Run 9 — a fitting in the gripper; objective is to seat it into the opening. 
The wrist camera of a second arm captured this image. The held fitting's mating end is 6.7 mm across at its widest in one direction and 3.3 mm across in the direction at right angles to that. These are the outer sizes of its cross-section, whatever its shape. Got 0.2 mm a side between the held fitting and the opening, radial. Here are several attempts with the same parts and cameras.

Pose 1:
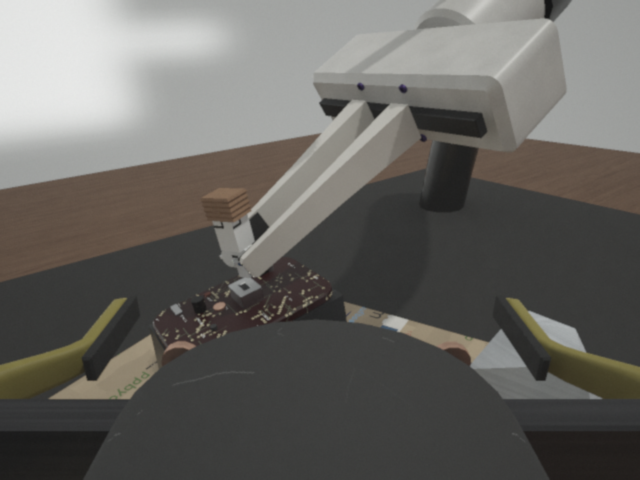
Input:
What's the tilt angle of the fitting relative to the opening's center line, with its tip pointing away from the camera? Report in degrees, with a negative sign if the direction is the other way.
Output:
-3
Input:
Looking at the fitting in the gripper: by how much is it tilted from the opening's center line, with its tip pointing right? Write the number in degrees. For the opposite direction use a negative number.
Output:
1
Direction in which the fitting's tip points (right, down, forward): [0.18, 0.89, 0.41]

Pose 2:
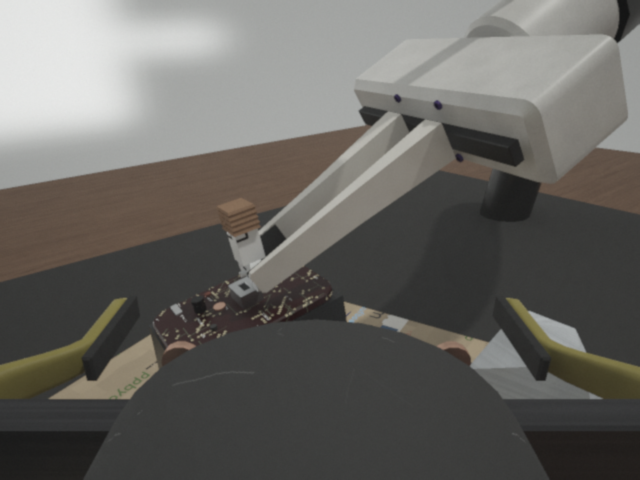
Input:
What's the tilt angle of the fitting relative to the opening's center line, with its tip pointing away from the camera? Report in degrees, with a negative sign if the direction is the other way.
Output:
-5
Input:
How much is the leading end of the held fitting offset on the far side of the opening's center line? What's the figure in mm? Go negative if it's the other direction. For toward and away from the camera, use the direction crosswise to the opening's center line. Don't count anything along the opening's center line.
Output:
-7.0
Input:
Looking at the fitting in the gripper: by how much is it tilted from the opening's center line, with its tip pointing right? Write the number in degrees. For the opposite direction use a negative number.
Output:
1
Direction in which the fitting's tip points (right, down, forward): [0.20, 0.90, 0.38]

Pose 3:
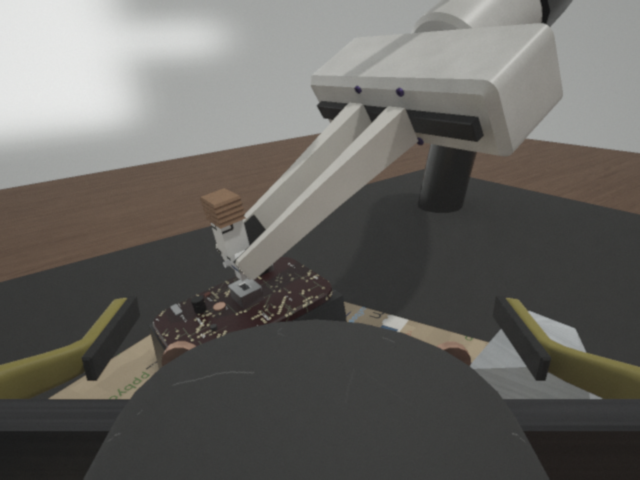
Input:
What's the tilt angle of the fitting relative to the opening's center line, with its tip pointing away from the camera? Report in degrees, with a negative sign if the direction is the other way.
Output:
0
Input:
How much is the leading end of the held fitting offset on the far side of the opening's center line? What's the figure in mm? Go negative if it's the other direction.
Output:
0.0
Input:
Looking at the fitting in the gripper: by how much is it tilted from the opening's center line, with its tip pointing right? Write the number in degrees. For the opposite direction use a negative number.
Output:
0
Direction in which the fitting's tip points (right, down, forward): [0.16, 0.88, 0.45]

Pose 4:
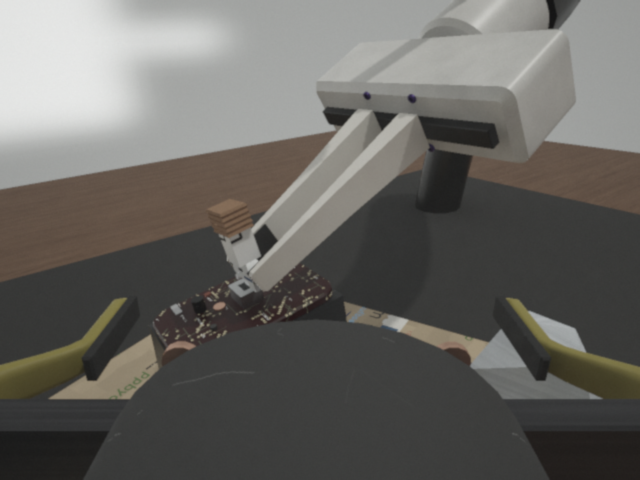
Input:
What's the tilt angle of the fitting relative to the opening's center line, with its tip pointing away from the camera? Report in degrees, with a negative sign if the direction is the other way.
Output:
-5
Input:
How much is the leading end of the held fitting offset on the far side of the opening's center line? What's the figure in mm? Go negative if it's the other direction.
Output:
-9.5
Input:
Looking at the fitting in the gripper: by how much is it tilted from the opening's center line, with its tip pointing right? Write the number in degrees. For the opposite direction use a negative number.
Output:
5
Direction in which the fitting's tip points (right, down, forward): [0.26, 0.89, 0.38]

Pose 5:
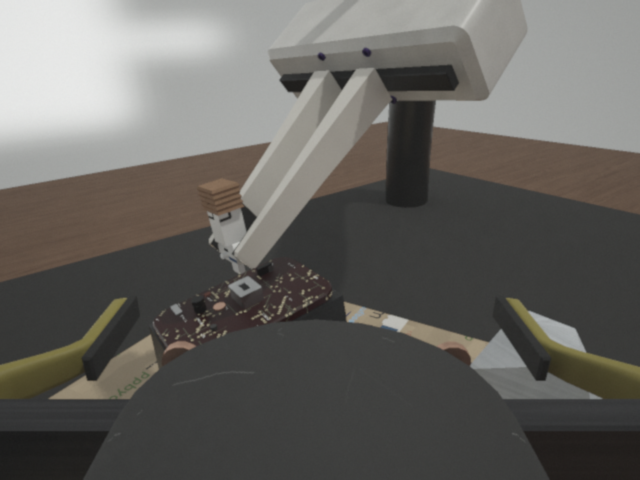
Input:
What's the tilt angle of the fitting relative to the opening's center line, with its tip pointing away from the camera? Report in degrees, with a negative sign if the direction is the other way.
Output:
-5
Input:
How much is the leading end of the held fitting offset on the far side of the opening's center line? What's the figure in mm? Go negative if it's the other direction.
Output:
-3.7
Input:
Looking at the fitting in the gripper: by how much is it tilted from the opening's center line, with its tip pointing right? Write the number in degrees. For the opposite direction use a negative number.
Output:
-1
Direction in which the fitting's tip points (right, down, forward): [0.17, 0.91, 0.38]

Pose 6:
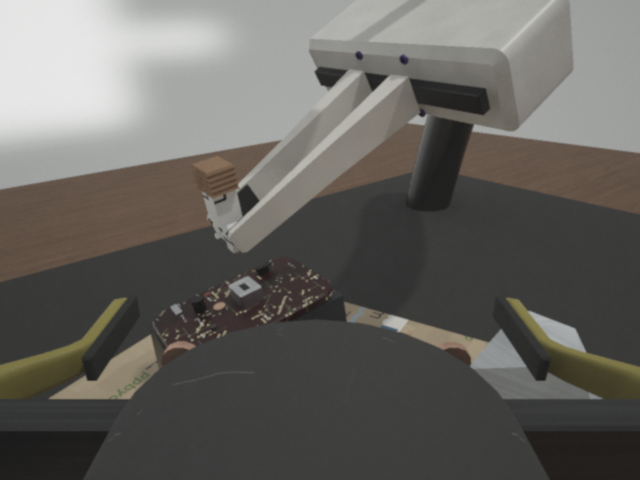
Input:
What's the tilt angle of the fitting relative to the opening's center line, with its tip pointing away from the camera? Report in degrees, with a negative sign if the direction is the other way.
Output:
4
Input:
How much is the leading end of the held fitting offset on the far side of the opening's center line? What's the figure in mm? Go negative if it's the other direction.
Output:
0.0
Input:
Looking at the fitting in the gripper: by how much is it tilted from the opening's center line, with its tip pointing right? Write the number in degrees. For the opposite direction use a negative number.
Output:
-1
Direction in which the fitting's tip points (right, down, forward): [0.12, 0.85, 0.51]

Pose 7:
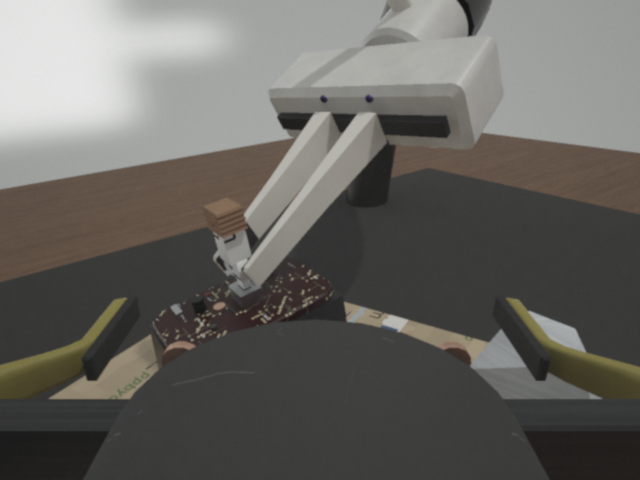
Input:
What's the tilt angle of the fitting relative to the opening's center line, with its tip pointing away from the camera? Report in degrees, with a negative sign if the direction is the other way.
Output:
0
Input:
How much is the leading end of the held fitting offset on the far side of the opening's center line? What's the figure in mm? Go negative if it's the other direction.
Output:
0.1
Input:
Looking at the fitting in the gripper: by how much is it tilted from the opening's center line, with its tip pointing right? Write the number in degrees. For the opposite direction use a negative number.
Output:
0
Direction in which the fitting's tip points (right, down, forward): [0.16, 0.88, 0.45]

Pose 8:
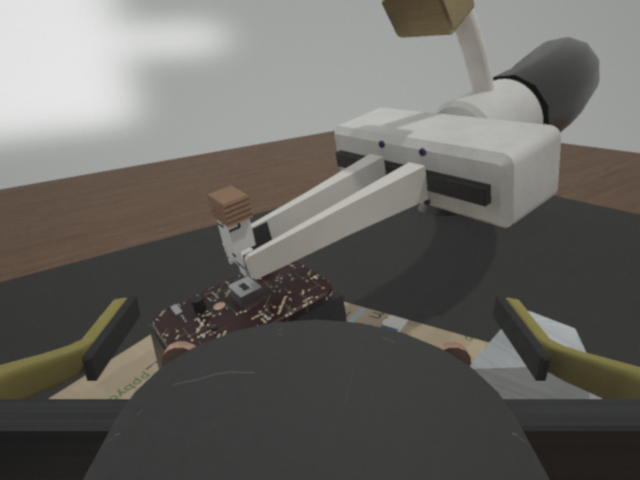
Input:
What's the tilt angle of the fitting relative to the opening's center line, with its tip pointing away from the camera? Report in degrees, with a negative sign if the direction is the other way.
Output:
4
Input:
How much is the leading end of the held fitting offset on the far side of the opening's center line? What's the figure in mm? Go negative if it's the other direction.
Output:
2.7
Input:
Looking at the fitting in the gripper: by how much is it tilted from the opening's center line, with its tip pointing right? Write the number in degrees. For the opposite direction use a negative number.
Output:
-1
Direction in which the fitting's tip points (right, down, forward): [0.12, 0.86, 0.50]
